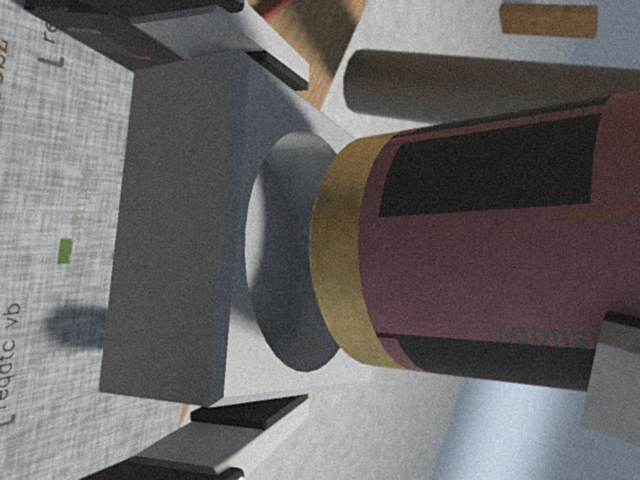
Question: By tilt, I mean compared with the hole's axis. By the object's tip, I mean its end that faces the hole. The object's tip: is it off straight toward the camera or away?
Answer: Away, by 10°.

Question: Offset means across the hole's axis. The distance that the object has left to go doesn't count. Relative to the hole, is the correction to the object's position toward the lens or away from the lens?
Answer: Toward the lens
